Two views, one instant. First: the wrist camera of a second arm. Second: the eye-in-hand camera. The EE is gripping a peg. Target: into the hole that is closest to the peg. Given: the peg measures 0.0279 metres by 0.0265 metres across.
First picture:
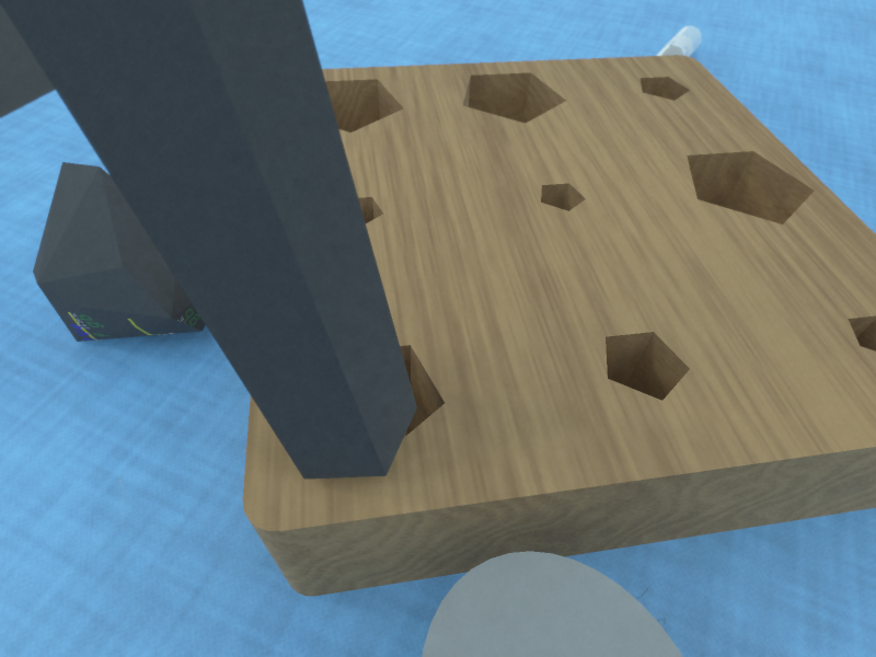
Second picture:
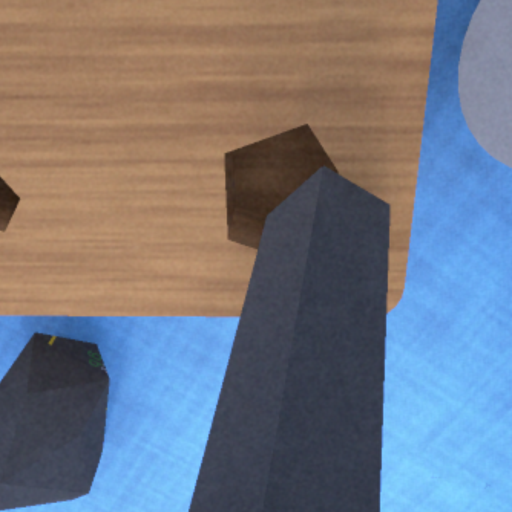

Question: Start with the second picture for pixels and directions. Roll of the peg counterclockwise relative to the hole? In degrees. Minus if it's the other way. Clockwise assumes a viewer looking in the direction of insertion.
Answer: 25

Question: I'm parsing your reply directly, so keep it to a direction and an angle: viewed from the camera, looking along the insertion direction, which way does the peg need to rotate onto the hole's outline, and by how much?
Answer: clockwise 25°

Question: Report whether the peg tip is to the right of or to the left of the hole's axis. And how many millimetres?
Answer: 10 mm right

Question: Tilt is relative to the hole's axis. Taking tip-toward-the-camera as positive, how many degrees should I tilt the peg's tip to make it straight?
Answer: -9 degrees

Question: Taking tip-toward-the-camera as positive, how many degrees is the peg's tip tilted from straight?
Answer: 9 degrees

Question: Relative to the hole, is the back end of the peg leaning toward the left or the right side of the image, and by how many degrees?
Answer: Toward the left side, 6 degrees

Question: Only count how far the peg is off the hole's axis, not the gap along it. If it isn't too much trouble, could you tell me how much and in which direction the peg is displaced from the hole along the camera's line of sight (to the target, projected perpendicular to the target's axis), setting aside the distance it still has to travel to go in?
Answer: 6 mm away from the camera

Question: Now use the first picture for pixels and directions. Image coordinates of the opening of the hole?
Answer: (377, 392)

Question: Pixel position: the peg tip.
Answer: (353, 429)

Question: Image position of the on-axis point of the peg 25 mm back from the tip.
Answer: (320, 355)

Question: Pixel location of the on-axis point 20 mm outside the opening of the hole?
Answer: (371, 339)

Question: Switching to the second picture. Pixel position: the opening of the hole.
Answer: (283, 198)

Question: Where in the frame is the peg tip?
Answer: (329, 227)

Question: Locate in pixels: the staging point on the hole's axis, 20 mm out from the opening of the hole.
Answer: (281, 228)

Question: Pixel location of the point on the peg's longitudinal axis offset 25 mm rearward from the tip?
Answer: (320, 287)

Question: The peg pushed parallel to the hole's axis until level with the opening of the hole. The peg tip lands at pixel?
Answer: (329, 224)

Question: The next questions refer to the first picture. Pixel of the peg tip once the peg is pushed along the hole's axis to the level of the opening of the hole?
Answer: (354, 435)
